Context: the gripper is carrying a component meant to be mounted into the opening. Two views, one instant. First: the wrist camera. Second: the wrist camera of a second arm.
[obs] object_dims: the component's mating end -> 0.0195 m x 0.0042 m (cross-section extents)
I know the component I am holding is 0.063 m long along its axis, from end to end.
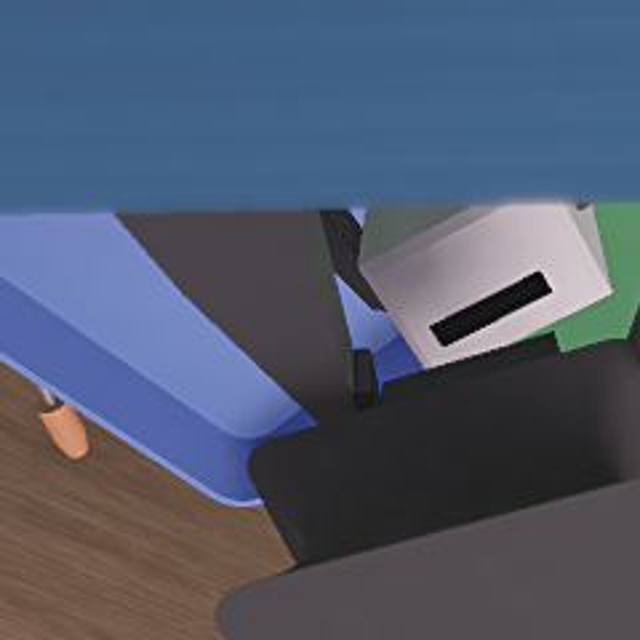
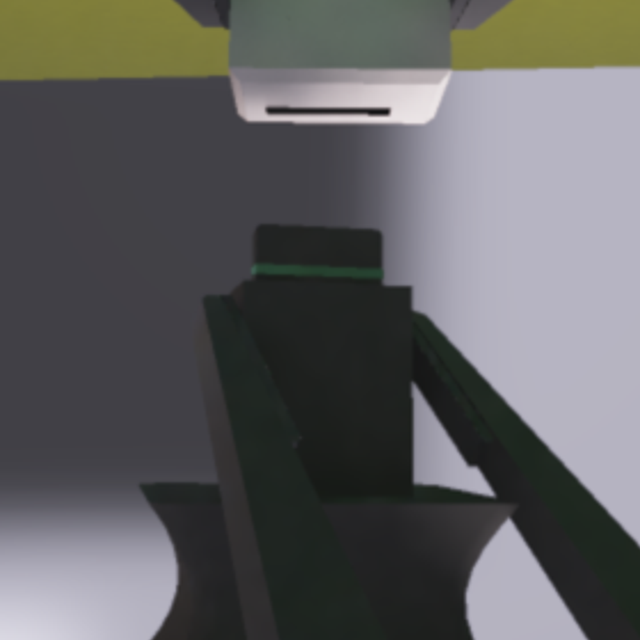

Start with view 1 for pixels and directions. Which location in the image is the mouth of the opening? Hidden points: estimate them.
(490, 309)

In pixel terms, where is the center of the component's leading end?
(485, 375)

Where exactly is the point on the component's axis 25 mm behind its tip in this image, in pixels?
(490, 476)

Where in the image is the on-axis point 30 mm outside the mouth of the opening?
(496, 412)

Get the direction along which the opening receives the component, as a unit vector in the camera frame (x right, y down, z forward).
[0.01, -0.60, 0.80]

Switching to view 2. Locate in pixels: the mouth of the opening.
(328, 111)

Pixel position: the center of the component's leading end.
(318, 228)

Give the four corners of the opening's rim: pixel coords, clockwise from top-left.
(264, 106), (392, 107), (390, 116), (266, 114)

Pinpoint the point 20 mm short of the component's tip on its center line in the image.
(316, 363)

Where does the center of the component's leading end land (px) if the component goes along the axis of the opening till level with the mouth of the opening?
(319, 111)

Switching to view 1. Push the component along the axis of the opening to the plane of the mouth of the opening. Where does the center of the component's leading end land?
(482, 314)

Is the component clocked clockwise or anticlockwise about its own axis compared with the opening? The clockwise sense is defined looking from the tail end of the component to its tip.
Clockwise

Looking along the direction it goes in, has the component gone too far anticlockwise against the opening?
No

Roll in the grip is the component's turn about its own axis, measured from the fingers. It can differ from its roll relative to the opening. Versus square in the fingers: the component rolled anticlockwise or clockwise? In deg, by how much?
Anticlockwise, 18°

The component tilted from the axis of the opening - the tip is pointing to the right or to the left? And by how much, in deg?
0°

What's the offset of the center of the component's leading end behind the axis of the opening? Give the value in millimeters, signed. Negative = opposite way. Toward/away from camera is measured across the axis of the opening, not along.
0.7

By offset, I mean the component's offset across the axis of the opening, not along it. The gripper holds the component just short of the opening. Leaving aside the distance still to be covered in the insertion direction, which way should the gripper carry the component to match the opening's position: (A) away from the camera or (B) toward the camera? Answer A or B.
B

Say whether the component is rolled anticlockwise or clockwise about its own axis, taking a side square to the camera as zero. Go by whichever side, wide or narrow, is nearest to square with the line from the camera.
Anticlockwise

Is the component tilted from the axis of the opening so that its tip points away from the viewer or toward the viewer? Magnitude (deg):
Toward, 1°

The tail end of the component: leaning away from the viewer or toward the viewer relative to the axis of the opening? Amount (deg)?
Away, 1°
